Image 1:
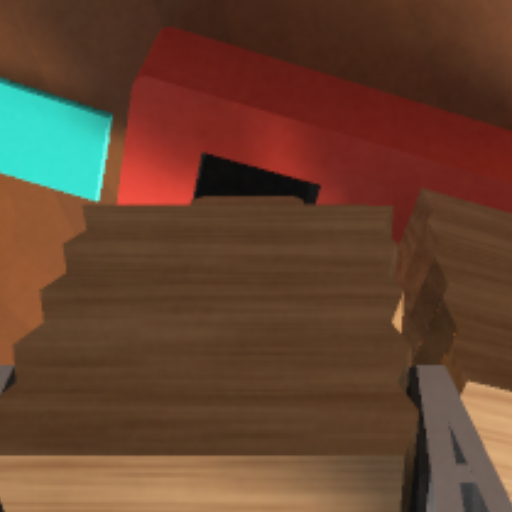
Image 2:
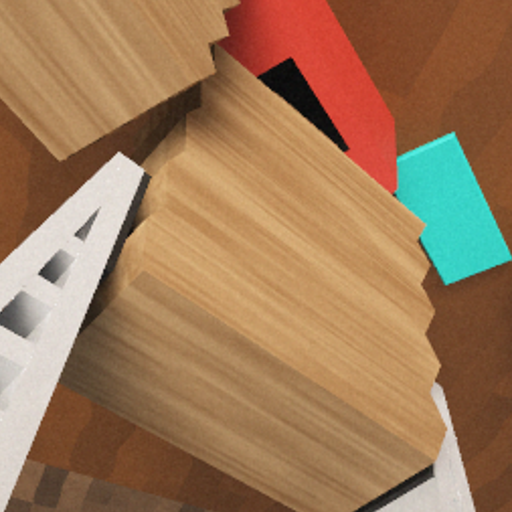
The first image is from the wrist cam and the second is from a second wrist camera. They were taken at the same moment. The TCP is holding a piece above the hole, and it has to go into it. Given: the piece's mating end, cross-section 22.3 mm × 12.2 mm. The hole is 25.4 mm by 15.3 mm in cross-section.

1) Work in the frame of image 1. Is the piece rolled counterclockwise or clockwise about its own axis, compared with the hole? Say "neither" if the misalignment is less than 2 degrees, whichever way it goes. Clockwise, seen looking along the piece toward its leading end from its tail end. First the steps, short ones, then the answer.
Across its leading end, its midline runs from [208, 217] to [293, 217]
Matched to the hole, that would run from [209, 206] to [291, 228]
So it's rolled about 16° counterclockwise
So: Counterclockwise
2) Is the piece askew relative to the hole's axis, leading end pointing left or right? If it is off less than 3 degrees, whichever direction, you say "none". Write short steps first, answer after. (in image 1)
Leading end at [250, 217]
50 mm back along its center line: [228, 362]
If it were straight, that would be at [229, 362]
The difference has a component of 0.7 px left
At about 6.22 px/mm, that's 0.7 / 6.22 = 0.1 mm
Its tail end leans asin(0.1 / 50) = 0° that way
So: none
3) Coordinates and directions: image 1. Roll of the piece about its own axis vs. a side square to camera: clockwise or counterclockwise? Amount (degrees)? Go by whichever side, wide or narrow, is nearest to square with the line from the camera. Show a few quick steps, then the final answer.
Across its leading end, its midline runs from [208, 217] to [293, 217]
Square to the camera, that would run from [208, 209] to [292, 225]
So it's rolled about 12° counterclockwise
So: Counterclockwise, 12 degrees
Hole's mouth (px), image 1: [254, 201]
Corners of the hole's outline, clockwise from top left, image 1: [201, 151], [321, 185], [302, 247], [188, 217]
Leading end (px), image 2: [293, 134]
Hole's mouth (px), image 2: [293, 120]
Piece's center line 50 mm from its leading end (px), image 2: [272, 270]
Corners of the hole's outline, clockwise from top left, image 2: [233, 89], [291, 56], [350, 149], [295, 177]
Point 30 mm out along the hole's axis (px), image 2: [282, 189]
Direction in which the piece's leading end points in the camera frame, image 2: [0.00, -0.67, 0.74]
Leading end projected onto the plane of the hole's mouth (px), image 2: [295, 120]
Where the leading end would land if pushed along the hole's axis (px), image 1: [253, 202]
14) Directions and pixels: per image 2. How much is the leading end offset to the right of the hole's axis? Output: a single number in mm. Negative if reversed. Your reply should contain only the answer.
+0.4
